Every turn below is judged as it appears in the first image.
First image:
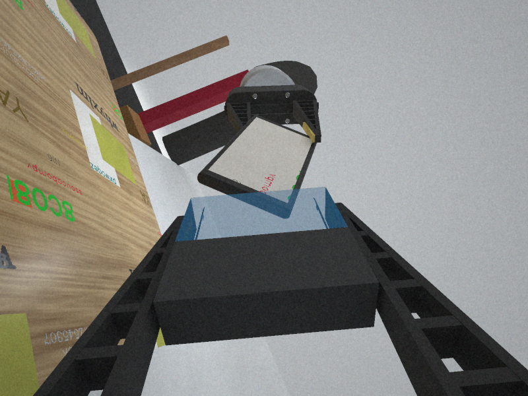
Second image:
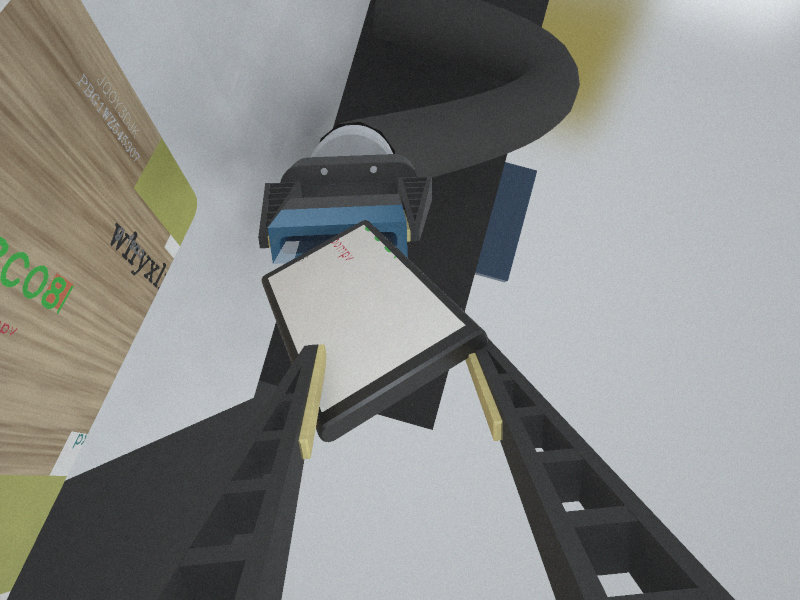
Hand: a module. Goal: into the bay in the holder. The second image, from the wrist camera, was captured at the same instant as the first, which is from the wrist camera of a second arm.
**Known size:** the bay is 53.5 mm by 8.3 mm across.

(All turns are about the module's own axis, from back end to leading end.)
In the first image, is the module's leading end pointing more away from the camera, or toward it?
toward
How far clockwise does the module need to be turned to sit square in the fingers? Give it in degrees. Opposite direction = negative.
-18
